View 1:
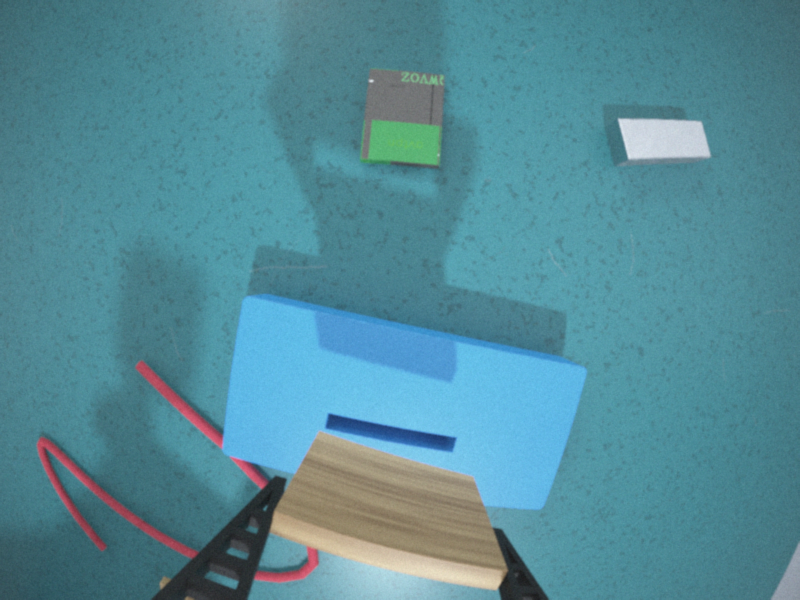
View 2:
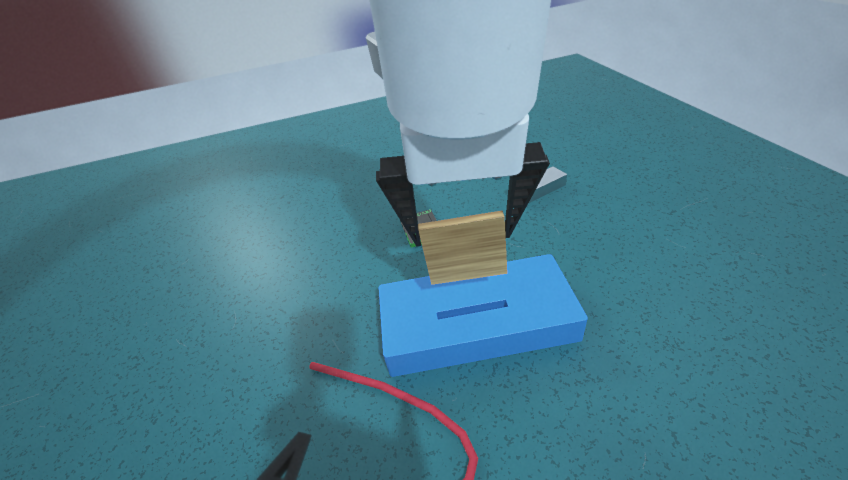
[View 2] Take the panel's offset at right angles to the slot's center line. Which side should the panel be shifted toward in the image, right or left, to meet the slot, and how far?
Right, 1.2 mm

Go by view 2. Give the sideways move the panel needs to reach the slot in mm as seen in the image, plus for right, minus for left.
+1.2 mm

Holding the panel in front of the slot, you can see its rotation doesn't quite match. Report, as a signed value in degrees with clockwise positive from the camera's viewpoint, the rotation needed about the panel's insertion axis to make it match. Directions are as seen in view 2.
-5.7 degrees

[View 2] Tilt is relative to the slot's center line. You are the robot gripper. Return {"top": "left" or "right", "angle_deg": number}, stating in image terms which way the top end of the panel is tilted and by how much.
{"top": "left", "angle_deg": 3.2}

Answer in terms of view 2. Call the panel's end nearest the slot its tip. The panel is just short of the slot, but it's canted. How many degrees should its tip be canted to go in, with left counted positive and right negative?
+3.2°

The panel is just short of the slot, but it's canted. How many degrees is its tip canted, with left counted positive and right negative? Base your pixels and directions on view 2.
-3.2°

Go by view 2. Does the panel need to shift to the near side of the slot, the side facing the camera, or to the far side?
near

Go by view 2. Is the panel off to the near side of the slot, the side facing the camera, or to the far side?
far
